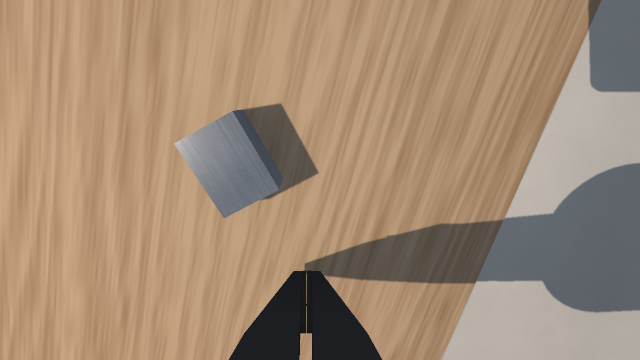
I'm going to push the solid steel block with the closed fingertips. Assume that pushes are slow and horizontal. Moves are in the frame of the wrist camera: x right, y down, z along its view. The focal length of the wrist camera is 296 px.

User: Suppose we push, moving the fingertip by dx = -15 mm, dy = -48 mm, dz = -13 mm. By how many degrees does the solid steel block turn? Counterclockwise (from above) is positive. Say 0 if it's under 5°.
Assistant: 10
